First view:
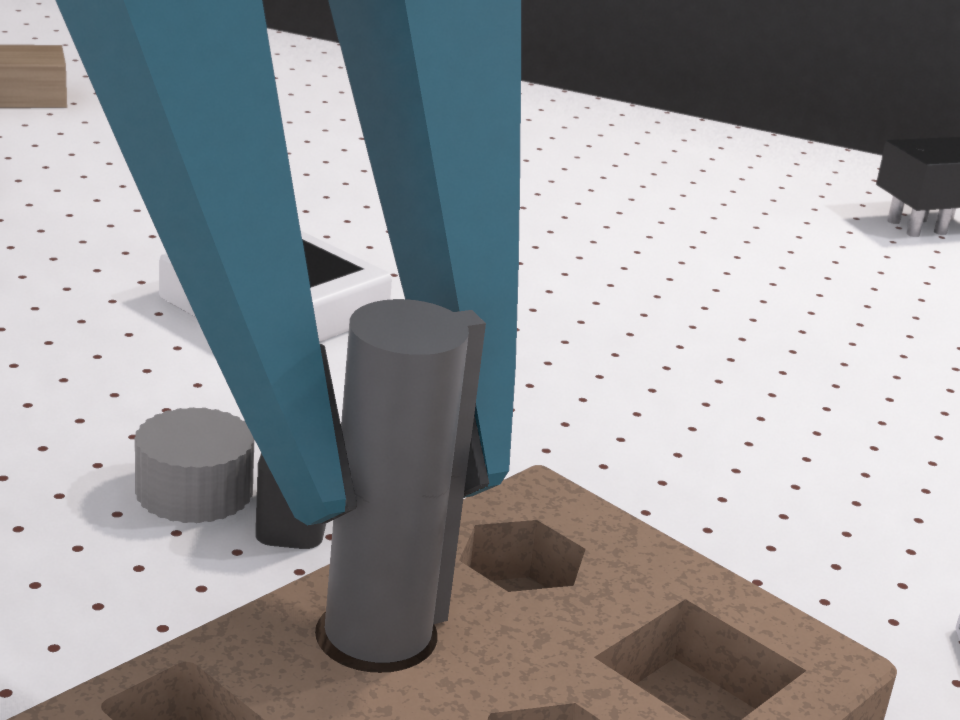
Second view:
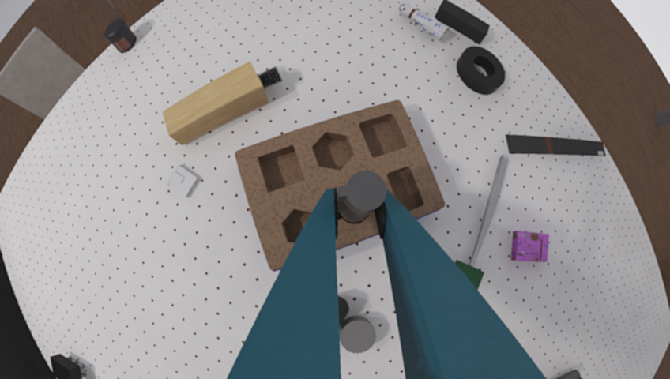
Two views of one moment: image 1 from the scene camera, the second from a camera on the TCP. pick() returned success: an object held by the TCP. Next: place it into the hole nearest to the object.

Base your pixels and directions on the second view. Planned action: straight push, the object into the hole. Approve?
Not yet. Roll the object 18° counterclockwise, as seen from its rear end. Then slide it straight in.
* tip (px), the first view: [378, 627]
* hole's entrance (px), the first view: [376, 633]
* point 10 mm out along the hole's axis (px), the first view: [380, 587]
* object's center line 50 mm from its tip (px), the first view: [403, 385]
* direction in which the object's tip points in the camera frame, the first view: [-0.11, 0.88, 0.47]
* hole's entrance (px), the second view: [354, 208]
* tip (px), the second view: [353, 208]
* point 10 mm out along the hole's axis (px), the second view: [356, 206]
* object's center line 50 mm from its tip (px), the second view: [363, 194]
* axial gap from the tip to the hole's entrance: 0.8 mm
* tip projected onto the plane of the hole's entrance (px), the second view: [353, 208]
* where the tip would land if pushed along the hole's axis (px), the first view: [378, 631]
